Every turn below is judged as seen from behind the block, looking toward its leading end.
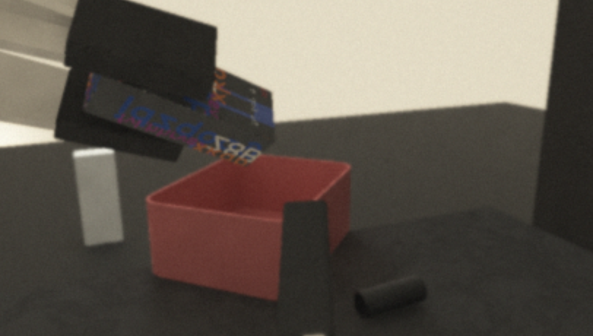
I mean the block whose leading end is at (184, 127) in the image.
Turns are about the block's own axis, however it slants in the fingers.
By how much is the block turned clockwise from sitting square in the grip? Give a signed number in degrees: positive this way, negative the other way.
-13
